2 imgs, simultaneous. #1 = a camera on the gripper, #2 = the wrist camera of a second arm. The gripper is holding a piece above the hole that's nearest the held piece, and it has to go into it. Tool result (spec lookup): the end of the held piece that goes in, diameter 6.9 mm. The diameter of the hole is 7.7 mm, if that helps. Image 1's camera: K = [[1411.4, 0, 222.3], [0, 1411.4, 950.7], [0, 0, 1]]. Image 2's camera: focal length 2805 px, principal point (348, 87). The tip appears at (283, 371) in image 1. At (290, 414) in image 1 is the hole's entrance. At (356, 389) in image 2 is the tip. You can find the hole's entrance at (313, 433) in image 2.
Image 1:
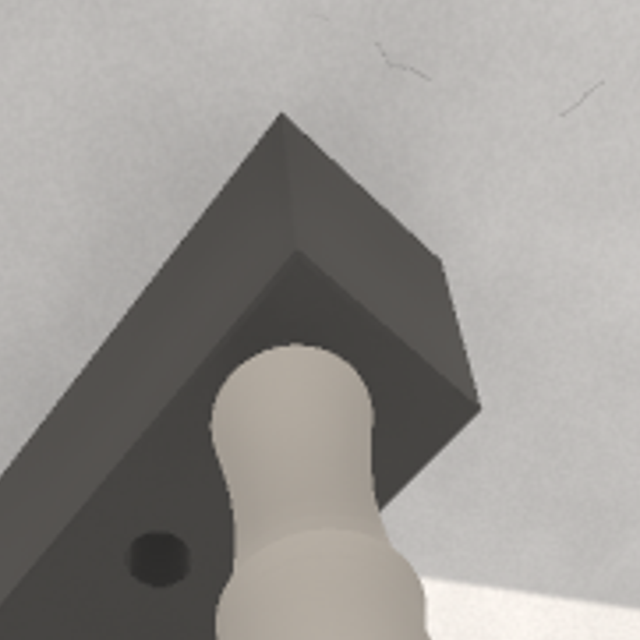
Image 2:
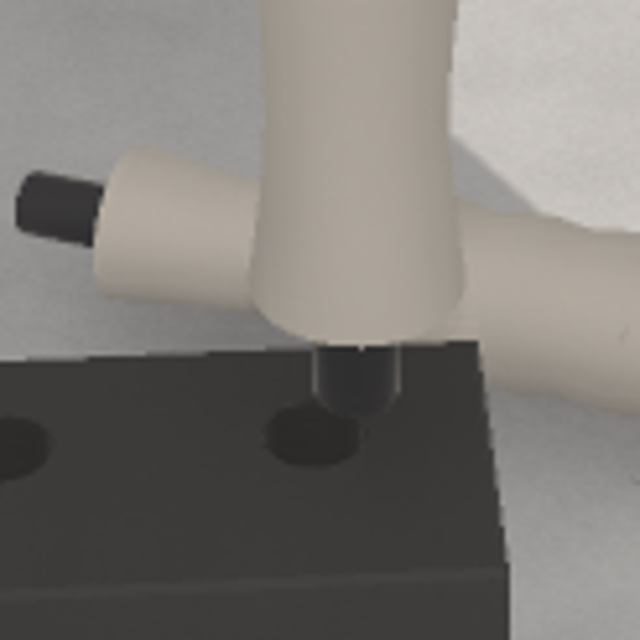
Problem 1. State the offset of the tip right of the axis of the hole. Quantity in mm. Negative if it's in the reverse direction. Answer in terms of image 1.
-0.3

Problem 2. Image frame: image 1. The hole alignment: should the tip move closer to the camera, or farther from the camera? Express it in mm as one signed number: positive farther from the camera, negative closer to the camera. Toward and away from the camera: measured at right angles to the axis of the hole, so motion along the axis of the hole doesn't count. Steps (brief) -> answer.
Image 1: tip at (283, 371), hole at (290, 414)
Image 2: tip at (356, 389), hole at (313, 433)
Let g be the gap along the axis, d the offset away from image 1's camera, and s the offset to the right in image 1
s ≈ -0.3 mm
In image 1 it looks -4.4 mm out along the axis: 0.47 g + 0.88 d = -4.4
In image 2 it looks 3.3 mm out along the axis: 0.76 g - 0.48 d - 0.44 s = 3.3
Solving: g = 0.8 mm, d = -5.4 mm
Answer: 5.4

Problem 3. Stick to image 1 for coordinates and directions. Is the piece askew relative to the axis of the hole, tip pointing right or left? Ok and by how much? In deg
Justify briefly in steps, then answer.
Tip at (283, 371)
30 mm back along its center line: (306, 525)
If it were straight, that would be at (297, 525)
The difference has a component of 9.0 px right
At about 10.7 px/mm, that's 9.0 / 10.7 = 0.8 mm
Its rear end leans asin(0.8 / 30) = 2° that way, so its tip points left
Answer: Left, 2 deg
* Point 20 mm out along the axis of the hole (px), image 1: (299, 513)
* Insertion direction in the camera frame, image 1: [-0.01, -0.75, 0.66]
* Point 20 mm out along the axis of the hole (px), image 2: (306, 225)
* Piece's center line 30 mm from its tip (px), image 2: (357, 75)
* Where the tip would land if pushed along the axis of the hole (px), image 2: (356, 397)
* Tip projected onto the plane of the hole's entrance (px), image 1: (283, 368)

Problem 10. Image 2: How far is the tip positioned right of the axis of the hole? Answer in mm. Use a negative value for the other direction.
3.4

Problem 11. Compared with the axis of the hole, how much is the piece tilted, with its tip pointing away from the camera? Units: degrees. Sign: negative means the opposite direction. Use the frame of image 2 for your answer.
1

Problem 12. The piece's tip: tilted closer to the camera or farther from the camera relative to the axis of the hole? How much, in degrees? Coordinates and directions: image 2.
Farther, 1 deg
